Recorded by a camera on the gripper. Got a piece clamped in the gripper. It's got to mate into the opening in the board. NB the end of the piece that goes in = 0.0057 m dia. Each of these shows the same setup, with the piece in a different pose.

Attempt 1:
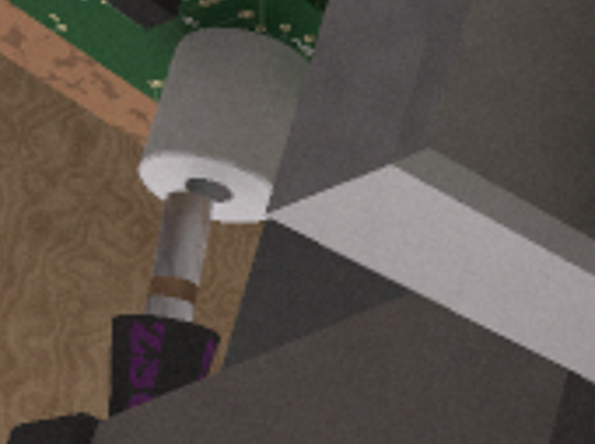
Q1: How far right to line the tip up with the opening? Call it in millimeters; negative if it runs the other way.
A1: +2
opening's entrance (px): [208, 190]
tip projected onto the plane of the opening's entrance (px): [202, 159]

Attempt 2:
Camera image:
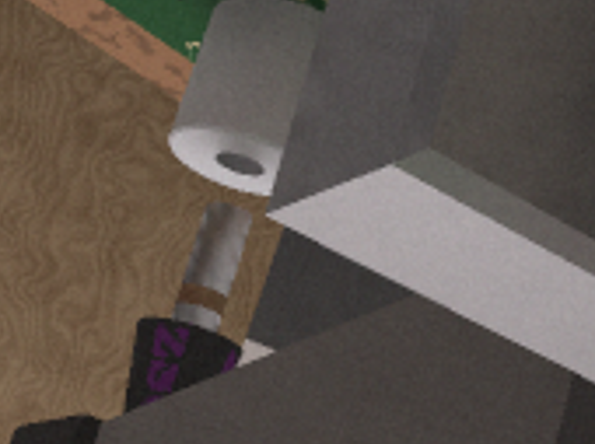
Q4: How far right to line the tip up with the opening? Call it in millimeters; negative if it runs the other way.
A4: -1
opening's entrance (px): [239, 164]
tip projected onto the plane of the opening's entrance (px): [247, 158]

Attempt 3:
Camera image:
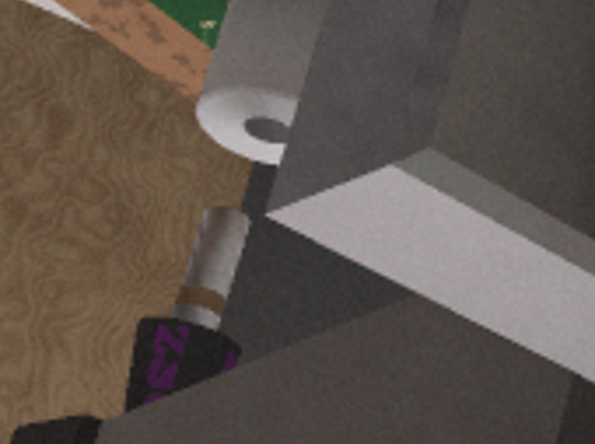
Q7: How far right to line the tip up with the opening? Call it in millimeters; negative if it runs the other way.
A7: +2
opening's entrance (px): [268, 130]
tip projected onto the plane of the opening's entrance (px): [254, 127]

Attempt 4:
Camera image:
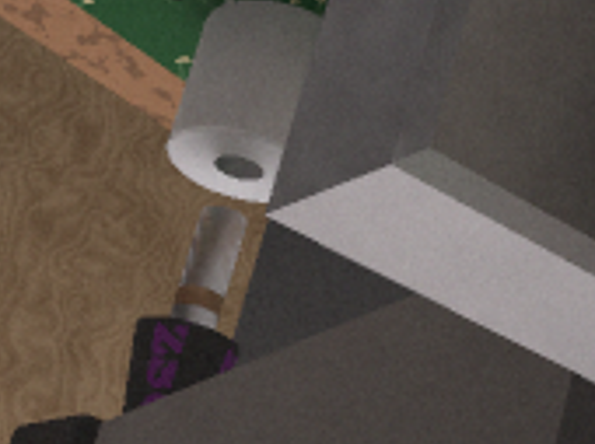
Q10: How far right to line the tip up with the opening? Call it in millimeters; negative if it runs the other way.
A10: 0
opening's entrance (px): [239, 168]
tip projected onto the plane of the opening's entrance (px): [239, 168]

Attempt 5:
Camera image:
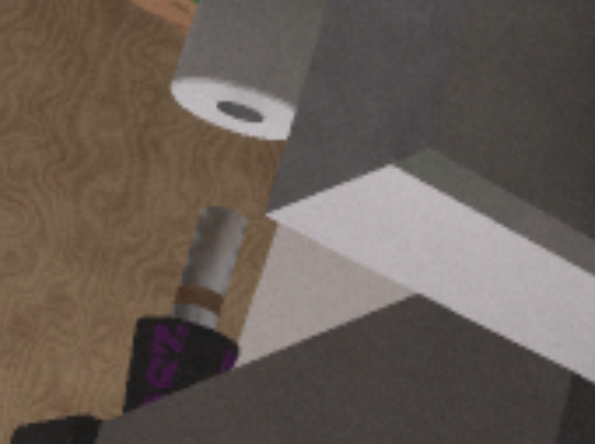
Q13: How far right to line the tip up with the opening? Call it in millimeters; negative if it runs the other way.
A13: -2
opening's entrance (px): [240, 111]
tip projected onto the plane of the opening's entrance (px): [261, 105]

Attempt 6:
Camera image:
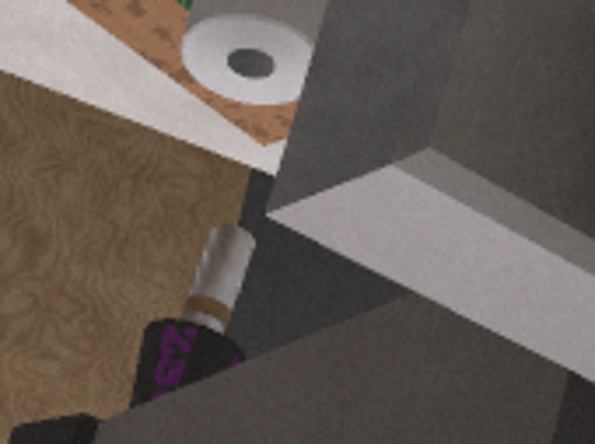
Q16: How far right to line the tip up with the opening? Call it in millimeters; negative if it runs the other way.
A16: -3
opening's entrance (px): [250, 63]
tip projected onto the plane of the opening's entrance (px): [270, 83]

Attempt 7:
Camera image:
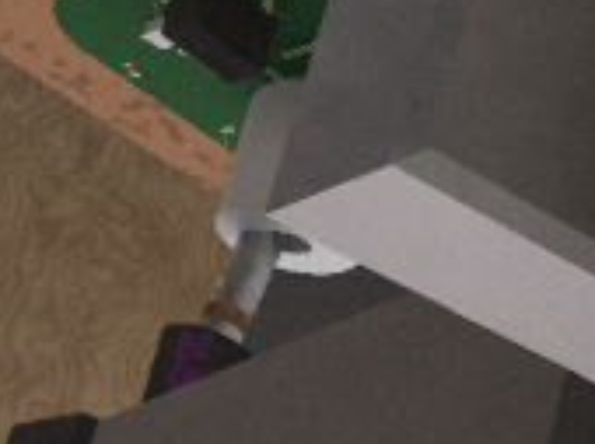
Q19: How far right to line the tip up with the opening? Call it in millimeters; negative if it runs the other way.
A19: +3
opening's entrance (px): [286, 242]
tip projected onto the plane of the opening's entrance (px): [261, 238]

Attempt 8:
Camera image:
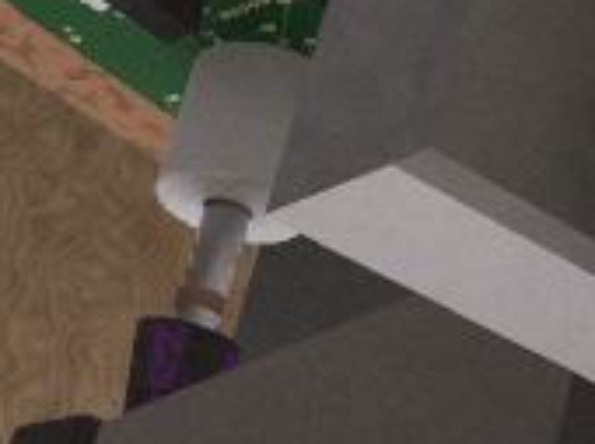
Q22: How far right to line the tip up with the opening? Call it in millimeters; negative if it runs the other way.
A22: 0
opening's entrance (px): [228, 210]
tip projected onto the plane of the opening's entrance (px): [228, 209]
